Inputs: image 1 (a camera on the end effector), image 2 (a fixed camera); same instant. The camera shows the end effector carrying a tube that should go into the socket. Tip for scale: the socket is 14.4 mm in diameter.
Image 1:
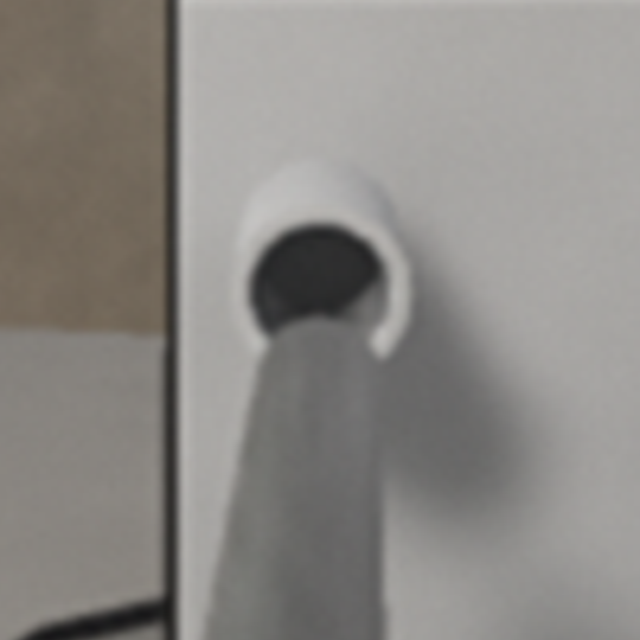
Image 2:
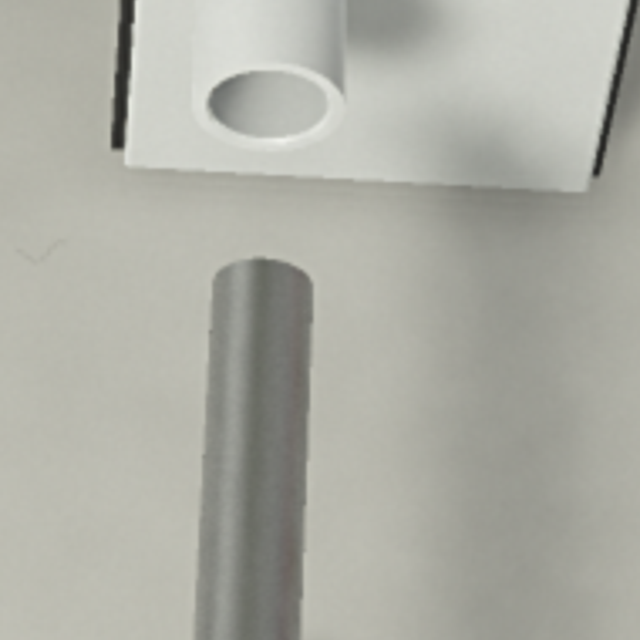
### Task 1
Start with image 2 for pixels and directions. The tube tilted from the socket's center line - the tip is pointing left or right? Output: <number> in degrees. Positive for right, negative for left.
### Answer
1.2
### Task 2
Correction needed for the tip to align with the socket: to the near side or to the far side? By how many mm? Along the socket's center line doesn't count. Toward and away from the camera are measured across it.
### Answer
4 mm to the near side
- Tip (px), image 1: (319, 379)
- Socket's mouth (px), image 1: (320, 293)
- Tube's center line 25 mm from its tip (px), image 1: (313, 445)
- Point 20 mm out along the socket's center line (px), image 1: (320, 333)
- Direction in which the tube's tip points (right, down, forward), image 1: [0.13, -0.20, 0.97]
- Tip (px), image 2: (262, 286)
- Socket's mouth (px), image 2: (268, 107)
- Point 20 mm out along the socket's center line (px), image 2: (265, 246)
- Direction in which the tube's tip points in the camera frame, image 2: [0.08, -0.77, 0.63]
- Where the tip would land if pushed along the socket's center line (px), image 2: (266, 125)
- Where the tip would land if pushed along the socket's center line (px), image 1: (319, 329)
